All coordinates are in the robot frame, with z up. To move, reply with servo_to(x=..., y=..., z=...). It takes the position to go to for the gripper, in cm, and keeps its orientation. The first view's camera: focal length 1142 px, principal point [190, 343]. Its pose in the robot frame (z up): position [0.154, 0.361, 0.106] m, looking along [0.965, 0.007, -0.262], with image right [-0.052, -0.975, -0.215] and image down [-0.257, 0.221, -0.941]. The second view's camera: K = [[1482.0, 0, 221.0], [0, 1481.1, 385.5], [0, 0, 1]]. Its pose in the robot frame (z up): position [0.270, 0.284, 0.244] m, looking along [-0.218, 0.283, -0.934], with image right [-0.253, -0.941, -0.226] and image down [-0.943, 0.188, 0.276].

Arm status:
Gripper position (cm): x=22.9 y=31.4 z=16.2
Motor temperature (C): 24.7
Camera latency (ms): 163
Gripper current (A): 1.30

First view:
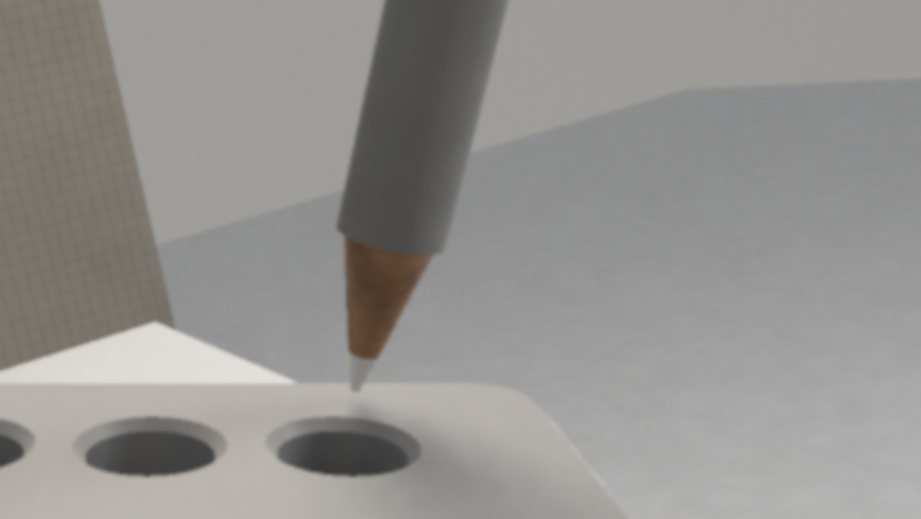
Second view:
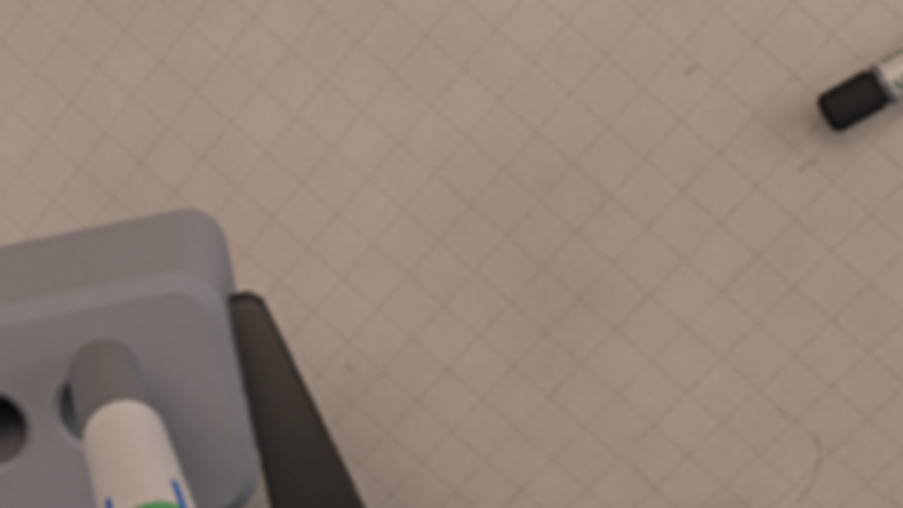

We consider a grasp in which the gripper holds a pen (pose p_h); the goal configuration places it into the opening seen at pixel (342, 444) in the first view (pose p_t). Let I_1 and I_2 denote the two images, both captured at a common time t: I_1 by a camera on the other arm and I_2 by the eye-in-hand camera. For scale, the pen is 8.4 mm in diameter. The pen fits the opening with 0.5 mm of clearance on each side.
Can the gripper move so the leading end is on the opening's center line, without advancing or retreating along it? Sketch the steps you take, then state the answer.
Now at x=22.9 y=31.4 z=16.2
Move by x=-0.9 y=0.3 z=0.0
x: 22.9 - 0.9 = 22.0
y: 31.4 + 0.3 = 31.7
z: 16.2 + 0.0 = 16.2
So: servo_to(x=22.0, y=31.7, z=16.2)
